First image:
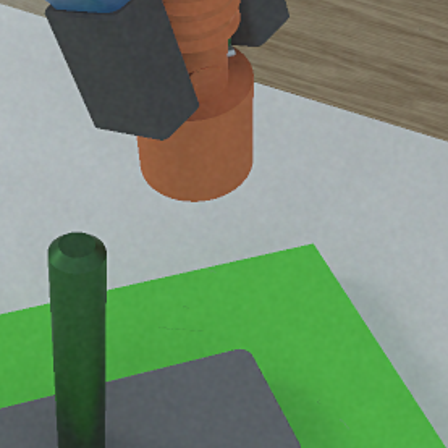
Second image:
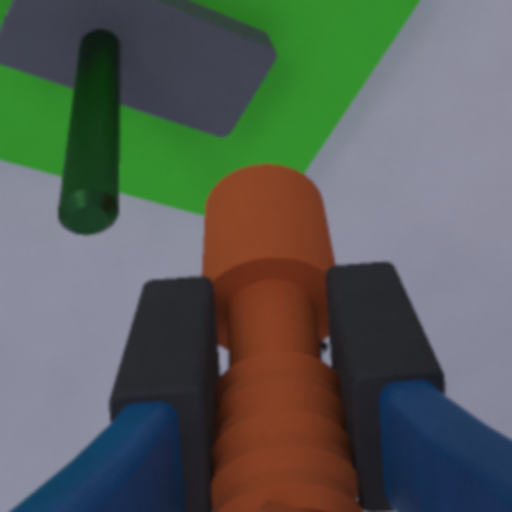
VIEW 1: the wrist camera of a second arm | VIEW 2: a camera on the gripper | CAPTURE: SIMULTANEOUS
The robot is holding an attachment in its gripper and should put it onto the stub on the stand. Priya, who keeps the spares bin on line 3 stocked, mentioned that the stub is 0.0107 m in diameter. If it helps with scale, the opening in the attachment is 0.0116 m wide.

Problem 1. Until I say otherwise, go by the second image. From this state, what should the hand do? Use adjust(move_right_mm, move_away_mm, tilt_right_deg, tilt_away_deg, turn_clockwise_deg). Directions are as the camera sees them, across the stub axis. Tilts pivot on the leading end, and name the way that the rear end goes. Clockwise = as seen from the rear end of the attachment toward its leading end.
adjust(-31.1, -2.9, 9, 1, 0)
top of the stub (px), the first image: [76, 244]
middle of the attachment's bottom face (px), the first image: [196, 160]
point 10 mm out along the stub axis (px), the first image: [75, 202]
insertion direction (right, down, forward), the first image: [-0.03, 0.68, 0.74]
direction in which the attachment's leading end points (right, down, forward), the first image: [0.08, 0.59, 0.80]
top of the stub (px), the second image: [88, 221]
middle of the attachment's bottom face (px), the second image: [264, 210]
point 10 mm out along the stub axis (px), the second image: [85, 267]
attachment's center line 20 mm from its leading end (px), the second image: [271, 306]
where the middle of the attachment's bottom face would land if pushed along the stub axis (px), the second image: [262, 203]
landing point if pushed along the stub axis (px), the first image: [195, 168]
